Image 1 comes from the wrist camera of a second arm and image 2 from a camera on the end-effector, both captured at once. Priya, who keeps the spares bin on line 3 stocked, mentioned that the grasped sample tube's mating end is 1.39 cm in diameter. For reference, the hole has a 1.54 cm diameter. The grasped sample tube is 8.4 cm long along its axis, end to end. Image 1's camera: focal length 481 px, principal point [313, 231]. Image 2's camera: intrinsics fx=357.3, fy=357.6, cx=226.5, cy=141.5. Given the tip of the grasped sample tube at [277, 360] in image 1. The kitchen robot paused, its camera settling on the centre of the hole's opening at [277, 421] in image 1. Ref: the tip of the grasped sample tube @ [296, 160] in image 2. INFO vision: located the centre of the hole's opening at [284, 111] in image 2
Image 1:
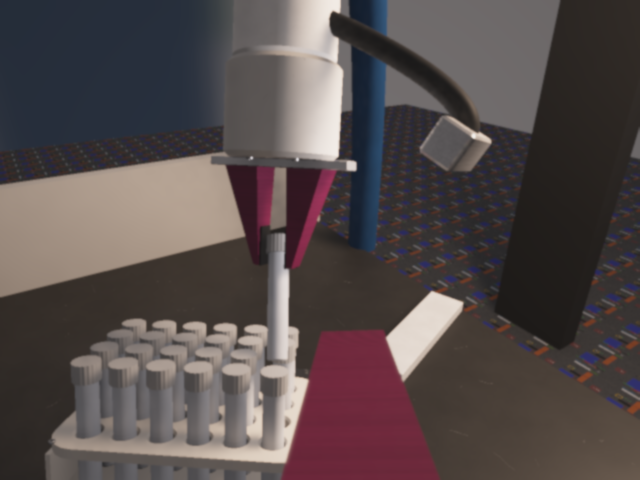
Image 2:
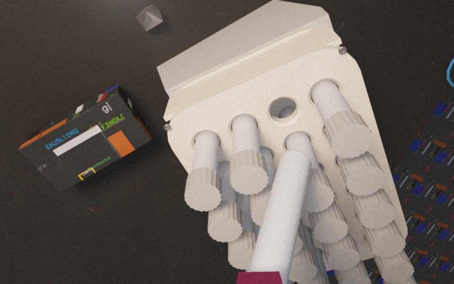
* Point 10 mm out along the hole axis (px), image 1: [277, 407]
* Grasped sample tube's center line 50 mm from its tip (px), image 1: [278, 284]
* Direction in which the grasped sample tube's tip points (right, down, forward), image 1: [0.00, 0.97, -0.22]
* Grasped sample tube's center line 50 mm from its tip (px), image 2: [271, 260]
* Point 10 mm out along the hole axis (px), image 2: [286, 120]
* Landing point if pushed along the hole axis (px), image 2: [283, 114]
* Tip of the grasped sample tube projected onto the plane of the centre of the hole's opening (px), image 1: [275, 420]
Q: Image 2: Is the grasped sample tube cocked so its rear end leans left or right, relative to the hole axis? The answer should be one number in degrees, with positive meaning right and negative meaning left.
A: -21
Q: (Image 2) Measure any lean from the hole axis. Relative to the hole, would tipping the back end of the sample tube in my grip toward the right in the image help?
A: Yes
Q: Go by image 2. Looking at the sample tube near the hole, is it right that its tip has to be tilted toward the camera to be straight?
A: No
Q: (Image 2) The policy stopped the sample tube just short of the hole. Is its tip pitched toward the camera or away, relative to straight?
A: Its tip is pitched toward the camera.
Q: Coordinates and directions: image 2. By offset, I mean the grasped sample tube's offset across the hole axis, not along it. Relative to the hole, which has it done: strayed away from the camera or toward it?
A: away
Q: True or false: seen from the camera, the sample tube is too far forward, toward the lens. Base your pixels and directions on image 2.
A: False
